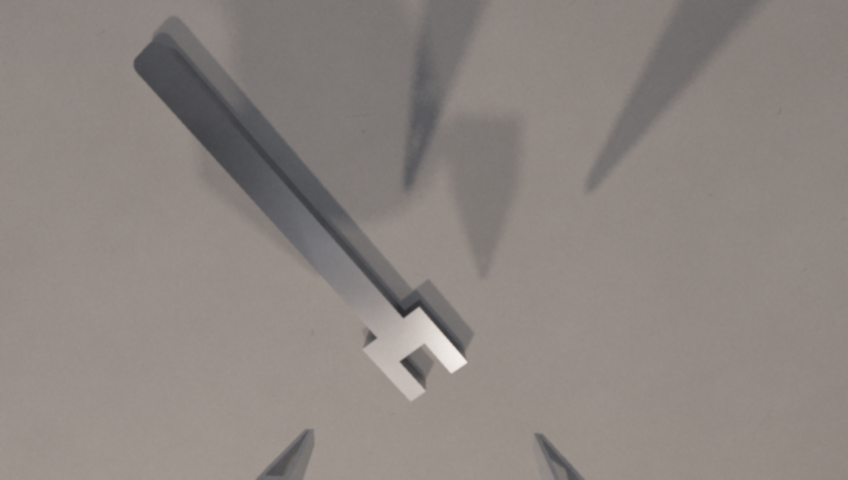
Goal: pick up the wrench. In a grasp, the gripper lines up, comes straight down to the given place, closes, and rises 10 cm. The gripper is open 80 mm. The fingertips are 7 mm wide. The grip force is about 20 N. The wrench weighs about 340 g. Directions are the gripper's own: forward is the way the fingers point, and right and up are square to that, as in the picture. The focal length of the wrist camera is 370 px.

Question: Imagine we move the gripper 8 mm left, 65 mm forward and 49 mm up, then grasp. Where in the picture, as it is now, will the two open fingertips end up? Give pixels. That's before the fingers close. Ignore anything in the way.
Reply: (330, 258) and (489, 261)

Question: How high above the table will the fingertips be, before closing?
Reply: 7 mm

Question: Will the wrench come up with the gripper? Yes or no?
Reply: No

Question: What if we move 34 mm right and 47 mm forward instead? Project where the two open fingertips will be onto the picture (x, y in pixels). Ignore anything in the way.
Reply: (412, 365) and (576, 368)

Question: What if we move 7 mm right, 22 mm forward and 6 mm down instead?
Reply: (347, 411) and (534, 414)

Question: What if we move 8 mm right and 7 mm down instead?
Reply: (336, 453) and (553, 457)

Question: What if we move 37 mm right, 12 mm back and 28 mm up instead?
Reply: (413, 391) and (667, 396)

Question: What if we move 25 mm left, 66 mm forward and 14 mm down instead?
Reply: (306, 367) and (452, 369)
